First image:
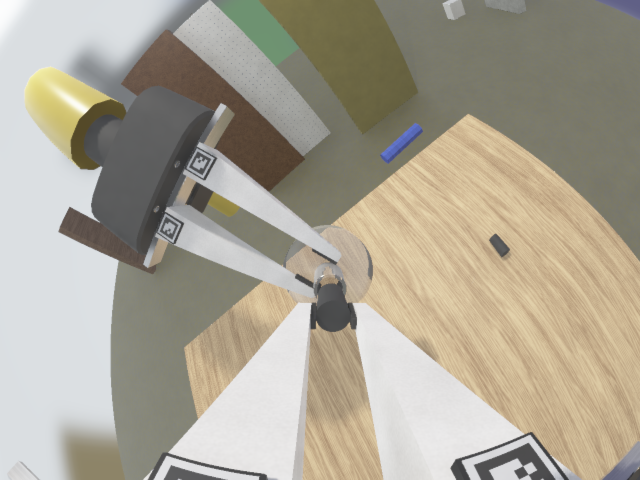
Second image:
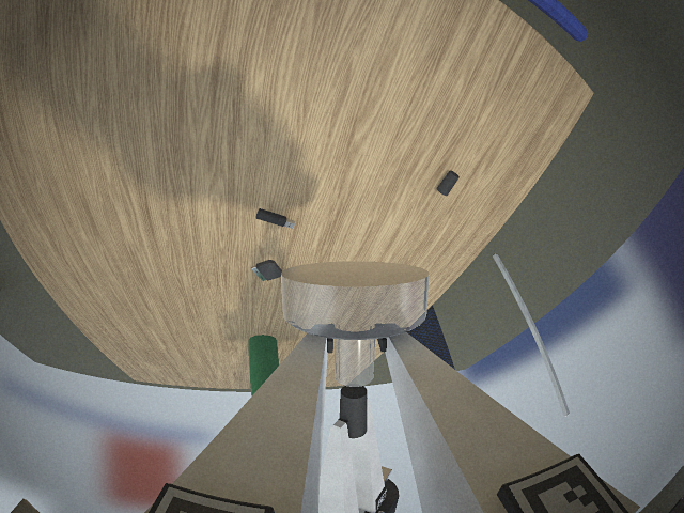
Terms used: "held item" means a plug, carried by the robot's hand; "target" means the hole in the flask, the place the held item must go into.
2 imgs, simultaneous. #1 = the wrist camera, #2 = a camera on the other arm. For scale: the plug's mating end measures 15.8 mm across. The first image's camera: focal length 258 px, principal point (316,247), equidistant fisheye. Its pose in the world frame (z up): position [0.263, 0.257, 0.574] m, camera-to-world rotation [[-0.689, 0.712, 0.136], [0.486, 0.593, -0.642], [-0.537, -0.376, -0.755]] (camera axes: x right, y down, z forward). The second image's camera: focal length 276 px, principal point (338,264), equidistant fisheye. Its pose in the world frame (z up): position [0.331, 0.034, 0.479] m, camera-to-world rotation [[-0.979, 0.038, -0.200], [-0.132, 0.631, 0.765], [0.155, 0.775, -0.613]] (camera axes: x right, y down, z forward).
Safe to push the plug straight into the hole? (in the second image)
Yes. It's lined up and straight, so guide it straight in.
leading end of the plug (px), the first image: (330,295)
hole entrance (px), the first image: (330,289)
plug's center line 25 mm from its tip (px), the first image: (332,313)
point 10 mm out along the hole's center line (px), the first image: (330,295)
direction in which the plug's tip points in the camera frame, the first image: [0.01, -0.18, 0.98]
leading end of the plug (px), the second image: (353,391)
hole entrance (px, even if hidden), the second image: (354,376)
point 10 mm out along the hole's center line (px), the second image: (353,392)
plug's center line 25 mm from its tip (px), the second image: (353,424)
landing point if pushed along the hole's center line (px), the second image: (354,376)
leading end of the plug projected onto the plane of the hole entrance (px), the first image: (330,289)
